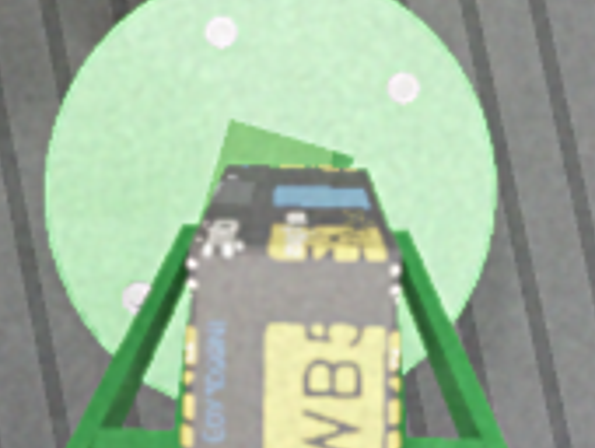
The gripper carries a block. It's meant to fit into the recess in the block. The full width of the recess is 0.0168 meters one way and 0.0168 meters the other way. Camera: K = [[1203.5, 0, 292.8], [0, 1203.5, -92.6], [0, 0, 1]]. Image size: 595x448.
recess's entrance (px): x=273, y=201
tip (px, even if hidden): x=295, y=237
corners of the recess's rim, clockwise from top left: x=230, y=118, x=355, y=156, x=316, y=283, x=190, y=245
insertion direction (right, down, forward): [-0.04, 0.05, 1.00]
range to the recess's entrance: 15.8 cm
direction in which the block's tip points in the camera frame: [0.01, 0.08, 1.00]
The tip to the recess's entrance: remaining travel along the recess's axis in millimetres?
Can't tell exactly when looking along the axis: about 14 to 31 mm. A look from the side would help.
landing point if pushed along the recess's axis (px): x=290, y=208
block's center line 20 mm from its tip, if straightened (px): x=303, y=282
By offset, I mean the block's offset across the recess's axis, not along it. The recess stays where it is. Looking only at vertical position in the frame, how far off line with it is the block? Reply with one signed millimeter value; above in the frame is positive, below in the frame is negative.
-1 mm
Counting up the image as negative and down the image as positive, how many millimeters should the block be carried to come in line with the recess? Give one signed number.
-1 mm
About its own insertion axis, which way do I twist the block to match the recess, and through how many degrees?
Clockwise, through 16 degrees.
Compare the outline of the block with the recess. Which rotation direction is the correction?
Clockwise
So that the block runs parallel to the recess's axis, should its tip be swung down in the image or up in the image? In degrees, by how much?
1° up
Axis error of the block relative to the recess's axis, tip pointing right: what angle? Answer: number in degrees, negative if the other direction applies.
2
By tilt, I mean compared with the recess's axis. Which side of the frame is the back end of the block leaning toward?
Left
